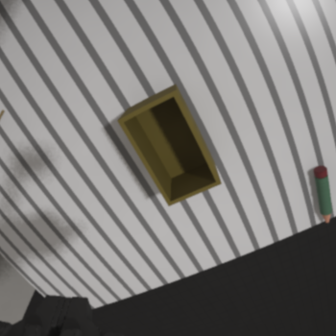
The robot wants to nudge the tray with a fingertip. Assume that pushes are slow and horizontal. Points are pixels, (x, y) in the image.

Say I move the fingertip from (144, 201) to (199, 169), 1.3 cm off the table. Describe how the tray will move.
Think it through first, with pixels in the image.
In the image, it goes mostly right.
The center of mass is at (172, 141).
The push's line passes below the center of mass.
Pushing right, below the center of mass, turns it counterclockwise.
Answer: It slides, and turns counterclockwise by about 35° (seen from above).
